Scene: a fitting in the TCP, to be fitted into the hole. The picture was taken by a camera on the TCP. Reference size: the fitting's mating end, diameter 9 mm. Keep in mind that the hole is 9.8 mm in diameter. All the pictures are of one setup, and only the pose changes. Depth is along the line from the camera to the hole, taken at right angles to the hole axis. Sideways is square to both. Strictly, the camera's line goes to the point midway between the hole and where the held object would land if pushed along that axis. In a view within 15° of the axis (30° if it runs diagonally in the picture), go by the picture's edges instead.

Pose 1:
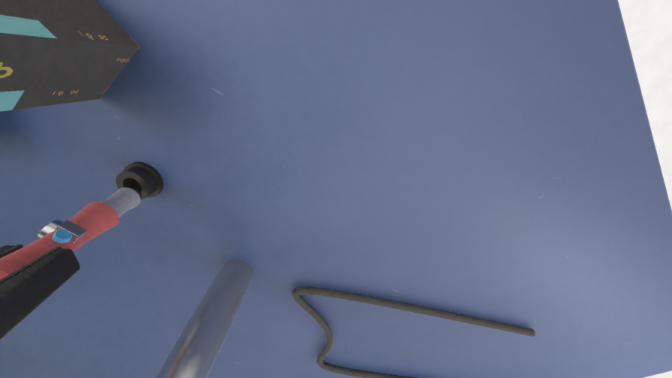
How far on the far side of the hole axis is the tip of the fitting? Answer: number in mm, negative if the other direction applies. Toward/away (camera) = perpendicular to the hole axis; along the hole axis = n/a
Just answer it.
-2.5
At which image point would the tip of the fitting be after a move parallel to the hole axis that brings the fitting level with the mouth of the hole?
[140, 189]

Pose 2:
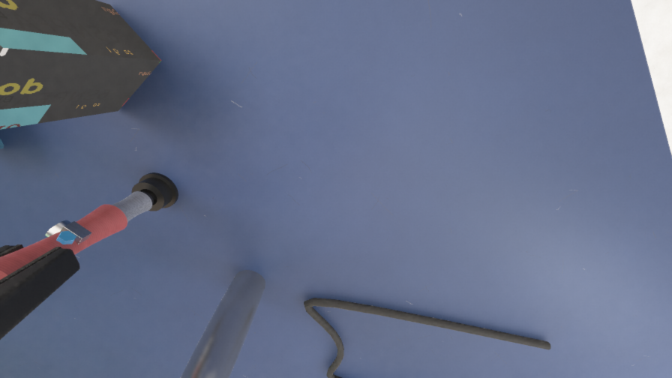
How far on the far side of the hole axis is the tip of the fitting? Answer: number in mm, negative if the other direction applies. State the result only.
-1.6
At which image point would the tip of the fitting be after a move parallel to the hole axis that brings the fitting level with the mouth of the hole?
[150, 196]

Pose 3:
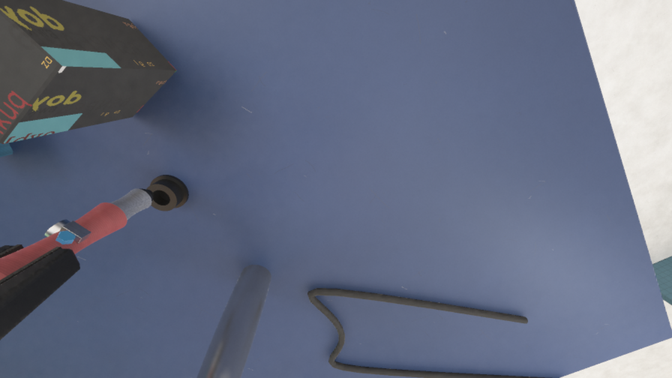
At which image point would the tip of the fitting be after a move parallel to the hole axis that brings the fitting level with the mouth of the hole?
[157, 187]

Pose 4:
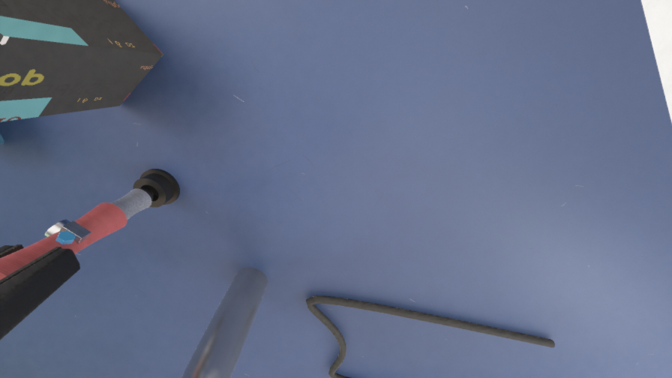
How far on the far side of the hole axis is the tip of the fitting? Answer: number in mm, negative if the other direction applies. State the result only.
0.0
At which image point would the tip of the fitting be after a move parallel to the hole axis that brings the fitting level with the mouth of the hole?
[149, 193]

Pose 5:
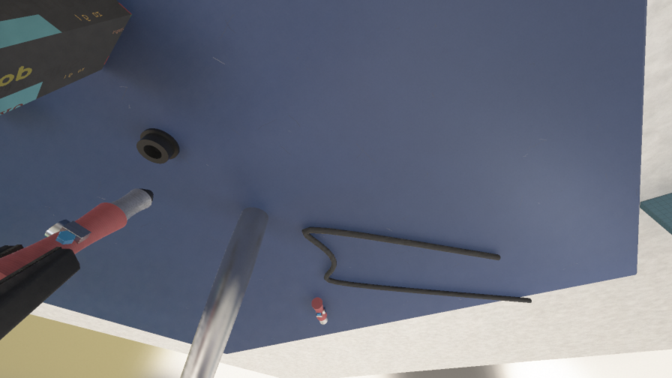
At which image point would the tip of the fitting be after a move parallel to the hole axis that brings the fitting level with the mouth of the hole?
[174, 163]

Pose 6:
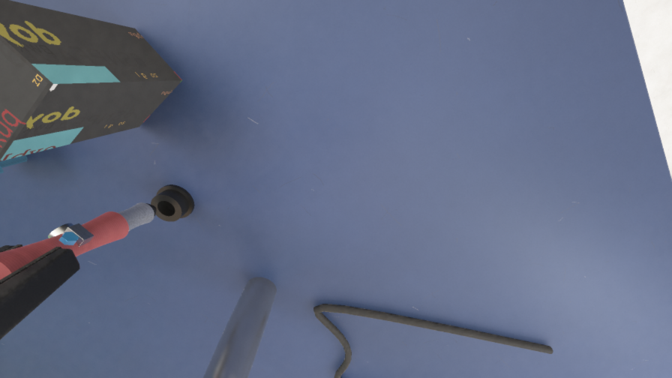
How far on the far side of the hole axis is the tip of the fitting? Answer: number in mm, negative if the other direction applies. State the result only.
3.2
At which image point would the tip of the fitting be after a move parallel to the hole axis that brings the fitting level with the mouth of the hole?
[157, 206]
